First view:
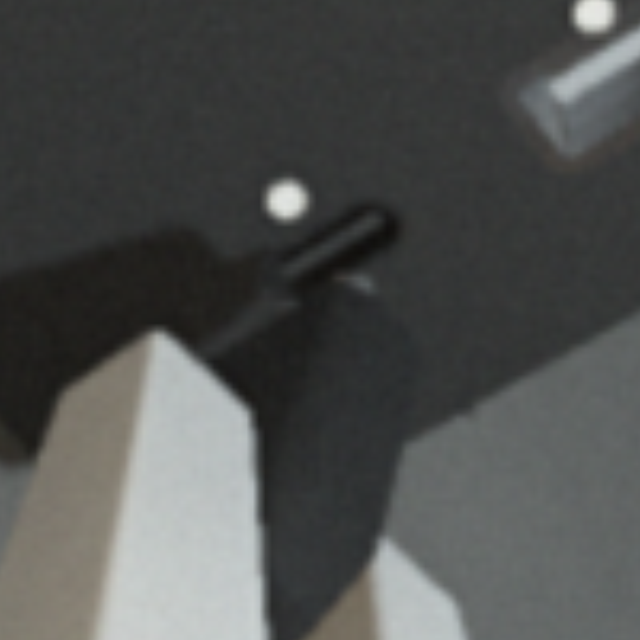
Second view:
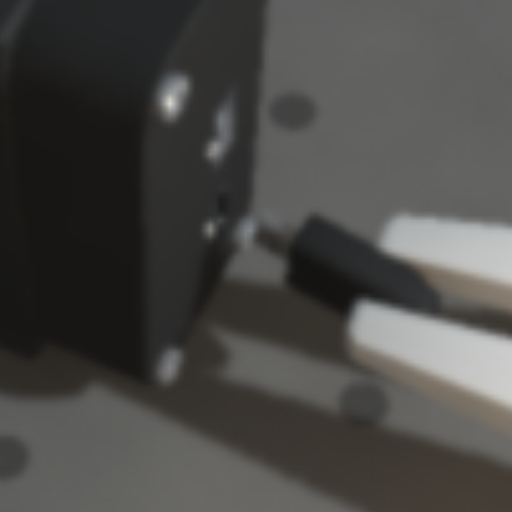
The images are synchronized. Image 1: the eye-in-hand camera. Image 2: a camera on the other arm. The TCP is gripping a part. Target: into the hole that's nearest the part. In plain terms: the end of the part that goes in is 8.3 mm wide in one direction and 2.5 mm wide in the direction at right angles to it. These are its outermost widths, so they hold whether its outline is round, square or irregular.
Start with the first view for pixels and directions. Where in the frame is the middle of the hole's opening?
(331, 252)
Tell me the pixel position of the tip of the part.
(312, 318)
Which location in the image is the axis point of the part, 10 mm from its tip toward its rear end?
(280, 412)
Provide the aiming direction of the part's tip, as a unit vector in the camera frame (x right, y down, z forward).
[0.18, -0.37, 0.91]
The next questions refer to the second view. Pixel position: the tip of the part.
(258, 226)
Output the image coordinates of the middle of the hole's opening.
(220, 208)
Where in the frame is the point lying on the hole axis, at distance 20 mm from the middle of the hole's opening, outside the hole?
(340, 256)
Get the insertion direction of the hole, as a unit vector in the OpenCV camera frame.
[-0.88, -0.40, 0.25]
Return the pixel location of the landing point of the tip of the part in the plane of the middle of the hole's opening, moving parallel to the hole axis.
(220, 211)
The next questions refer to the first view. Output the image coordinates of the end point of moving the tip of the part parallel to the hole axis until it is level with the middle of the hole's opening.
(318, 259)
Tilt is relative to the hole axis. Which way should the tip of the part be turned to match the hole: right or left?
Left
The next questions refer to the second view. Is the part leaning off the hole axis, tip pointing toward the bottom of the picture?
No
